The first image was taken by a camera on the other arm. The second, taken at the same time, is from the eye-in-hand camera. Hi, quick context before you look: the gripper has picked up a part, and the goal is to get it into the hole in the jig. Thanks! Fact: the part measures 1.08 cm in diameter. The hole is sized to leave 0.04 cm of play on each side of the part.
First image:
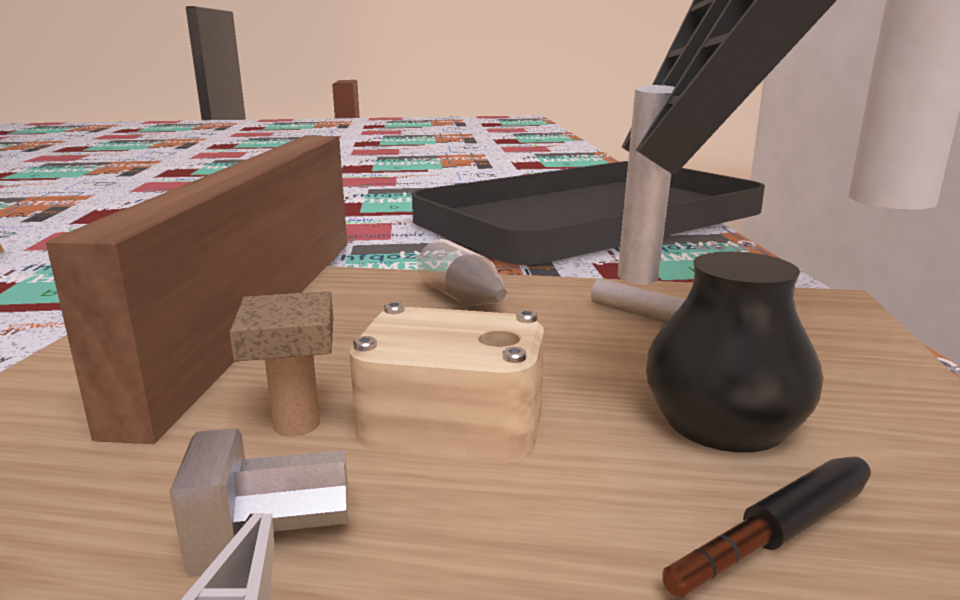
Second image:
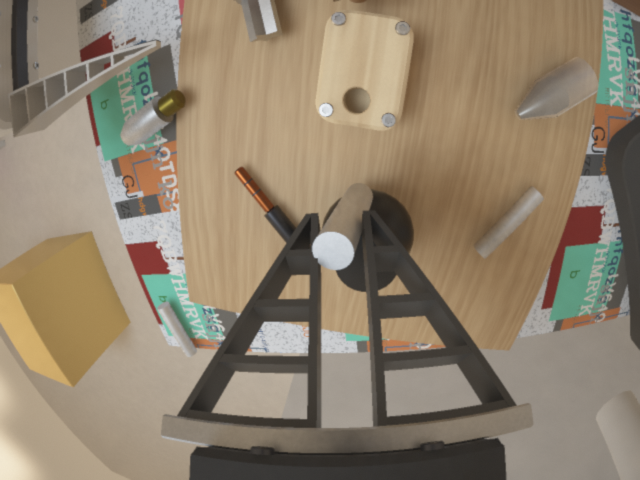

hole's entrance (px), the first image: (499, 337)
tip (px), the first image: (637, 275)
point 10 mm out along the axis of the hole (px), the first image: (499, 304)
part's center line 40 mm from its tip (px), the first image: (653, 127)
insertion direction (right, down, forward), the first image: [0.00, 0.94, 0.35]
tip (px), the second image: (359, 196)
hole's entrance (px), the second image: (356, 100)
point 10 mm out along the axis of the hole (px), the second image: (355, 100)
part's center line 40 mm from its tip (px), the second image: (339, 236)
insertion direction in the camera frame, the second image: [0.15, -0.41, 0.90]
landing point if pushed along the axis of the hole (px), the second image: (360, 184)
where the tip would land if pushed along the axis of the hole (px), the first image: (633, 335)
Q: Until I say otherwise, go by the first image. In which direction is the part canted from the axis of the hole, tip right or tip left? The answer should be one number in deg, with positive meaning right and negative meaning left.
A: -1
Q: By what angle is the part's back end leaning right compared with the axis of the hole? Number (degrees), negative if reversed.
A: 1
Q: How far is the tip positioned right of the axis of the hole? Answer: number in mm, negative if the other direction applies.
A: 37.2
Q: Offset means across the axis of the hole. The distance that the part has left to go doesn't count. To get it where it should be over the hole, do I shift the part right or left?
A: left
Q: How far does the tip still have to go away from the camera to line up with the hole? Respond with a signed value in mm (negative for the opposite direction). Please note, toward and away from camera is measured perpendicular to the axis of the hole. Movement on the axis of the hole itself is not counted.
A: -5.5
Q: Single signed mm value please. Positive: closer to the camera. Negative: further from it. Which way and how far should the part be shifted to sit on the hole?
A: 5.5
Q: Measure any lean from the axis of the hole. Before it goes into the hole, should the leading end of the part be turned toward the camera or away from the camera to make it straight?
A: toward
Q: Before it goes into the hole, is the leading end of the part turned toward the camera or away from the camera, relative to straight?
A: away
